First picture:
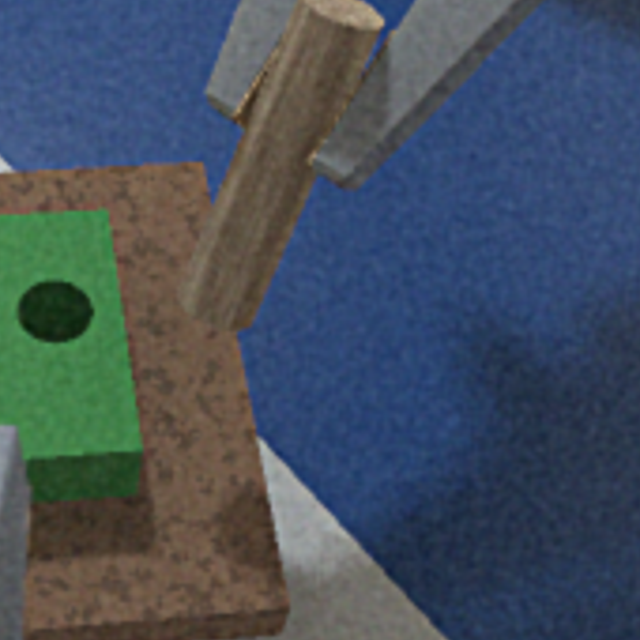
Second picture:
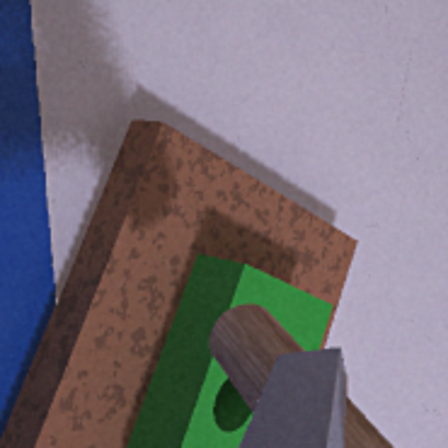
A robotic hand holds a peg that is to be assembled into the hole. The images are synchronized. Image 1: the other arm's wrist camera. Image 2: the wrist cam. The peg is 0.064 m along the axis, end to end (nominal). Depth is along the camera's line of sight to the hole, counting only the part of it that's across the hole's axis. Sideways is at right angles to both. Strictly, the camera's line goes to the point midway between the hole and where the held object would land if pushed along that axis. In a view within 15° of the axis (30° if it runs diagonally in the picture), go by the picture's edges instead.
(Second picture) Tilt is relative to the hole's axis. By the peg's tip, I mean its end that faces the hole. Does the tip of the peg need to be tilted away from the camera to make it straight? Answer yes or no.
no

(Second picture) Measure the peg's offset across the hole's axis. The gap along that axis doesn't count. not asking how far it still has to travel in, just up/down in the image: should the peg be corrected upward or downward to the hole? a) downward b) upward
a

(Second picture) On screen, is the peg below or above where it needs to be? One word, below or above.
above

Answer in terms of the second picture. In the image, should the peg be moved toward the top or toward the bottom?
Bottom

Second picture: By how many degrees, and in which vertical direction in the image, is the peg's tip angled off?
19° up

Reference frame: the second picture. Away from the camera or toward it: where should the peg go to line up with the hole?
Away from it
